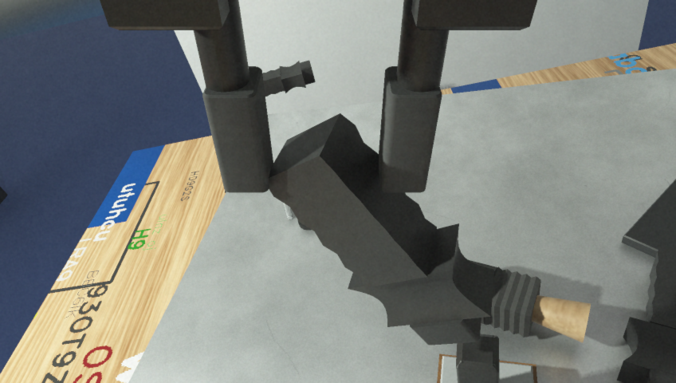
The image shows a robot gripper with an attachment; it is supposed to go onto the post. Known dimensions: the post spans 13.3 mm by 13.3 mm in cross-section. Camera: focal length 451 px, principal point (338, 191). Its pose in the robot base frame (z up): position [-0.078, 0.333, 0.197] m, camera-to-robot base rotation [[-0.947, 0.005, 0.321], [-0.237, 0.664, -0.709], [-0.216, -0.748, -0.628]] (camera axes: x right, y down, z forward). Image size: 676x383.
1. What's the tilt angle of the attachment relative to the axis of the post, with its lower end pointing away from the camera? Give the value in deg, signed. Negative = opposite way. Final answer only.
-1
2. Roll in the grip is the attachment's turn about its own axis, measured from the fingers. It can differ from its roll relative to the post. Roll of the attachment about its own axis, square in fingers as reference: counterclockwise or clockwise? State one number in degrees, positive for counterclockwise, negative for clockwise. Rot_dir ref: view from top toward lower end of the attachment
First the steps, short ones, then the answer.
Across its lower end, its midline runs from (431, 320) to (482, 315)
Square in the fingers, that would run from (431, 329) to (481, 306)
So it's rolled about 21° clockwise
Final answer: -21
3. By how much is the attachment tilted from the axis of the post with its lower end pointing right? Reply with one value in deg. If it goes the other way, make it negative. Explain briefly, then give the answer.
Lower end at (455, 318)
50 mm back along its center line: (362, 214)
If it were straight, that would be at (444, 199)
The difference has a component of 84.8 px left
At about 3.99 px/mm, that's 84.8 / 3.99 = 21.3 mm
Its top leans asin(21.3 / 50) = 25° that way, so its lower end points right
Final answer: 25
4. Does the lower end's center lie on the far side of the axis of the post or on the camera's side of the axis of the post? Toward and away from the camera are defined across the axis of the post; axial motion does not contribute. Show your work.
Lower end at (455, 318), post at (477, 348)
Gap along the axis ≈ 14.6 mm
Pushed straight on, it lands at (458, 343)
Its miss has a component of 4.6 px away from the camera
Scale that way ≈ 2.79 px/mm
Offset = 4.6 / 2.79 = 1.6 mm
Final answer: Far side
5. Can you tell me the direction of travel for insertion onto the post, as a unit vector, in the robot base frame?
[0.00, 0.00, -1.00]
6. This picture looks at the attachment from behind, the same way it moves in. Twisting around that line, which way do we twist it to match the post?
Counterclockwise.
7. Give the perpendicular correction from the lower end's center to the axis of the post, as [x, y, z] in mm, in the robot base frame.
[-6.2, 1.1, 0.0]
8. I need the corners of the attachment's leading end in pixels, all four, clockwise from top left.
(435, 297), (484, 290), (479, 342), (426, 346)
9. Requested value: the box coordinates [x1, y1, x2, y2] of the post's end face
[459, 332, 495, 366]
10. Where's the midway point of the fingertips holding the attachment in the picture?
(325, 176)
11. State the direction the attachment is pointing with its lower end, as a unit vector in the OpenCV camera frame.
[0.60, 0.66, 0.44]
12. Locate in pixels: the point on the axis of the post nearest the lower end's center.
(476, 323)
